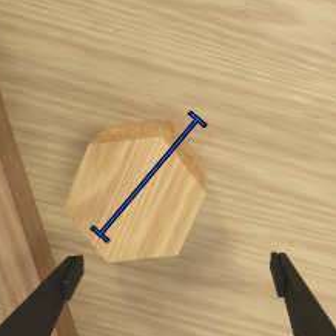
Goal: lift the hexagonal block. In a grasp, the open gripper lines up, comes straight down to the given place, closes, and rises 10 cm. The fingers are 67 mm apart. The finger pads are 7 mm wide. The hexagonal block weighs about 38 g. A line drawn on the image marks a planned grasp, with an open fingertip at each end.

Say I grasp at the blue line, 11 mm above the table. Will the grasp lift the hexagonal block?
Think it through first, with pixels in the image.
Open fingertips: (100, 234) and (197, 119)
Way in: clear.
The fingers overlap it by 22 mm from their tips.
Width at the pads: 49 mm
Once gripped, the pads press on it about 15° from head-on.
Weight: about 38 g
Center of mass: (141, 184), 1 mm horizontally from the middle of where it's gripped
The pads can hold that.
Answer: Yes.
